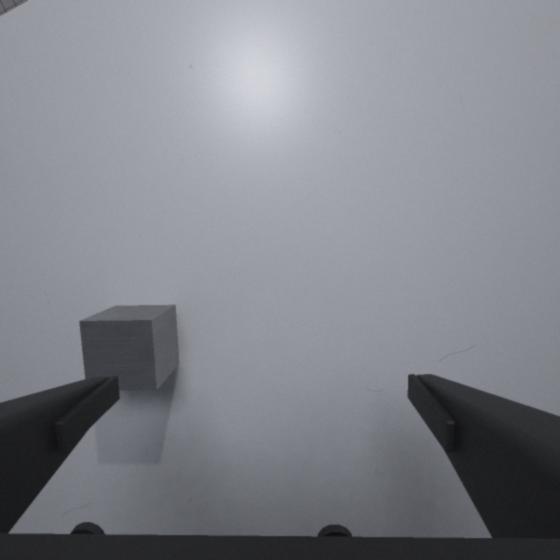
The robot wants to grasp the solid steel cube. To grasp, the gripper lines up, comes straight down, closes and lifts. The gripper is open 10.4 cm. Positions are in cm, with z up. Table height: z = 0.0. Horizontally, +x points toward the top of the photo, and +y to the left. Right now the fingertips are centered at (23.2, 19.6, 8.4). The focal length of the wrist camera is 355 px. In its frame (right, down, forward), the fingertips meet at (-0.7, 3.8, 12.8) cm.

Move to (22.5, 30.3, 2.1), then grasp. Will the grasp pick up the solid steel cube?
Yes.

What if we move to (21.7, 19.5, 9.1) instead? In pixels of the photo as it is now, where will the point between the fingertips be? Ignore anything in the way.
(262, 435)

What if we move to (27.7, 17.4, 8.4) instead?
(326, 261)

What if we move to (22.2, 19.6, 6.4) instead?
(265, 387)

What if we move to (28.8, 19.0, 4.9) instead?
(280, 228)
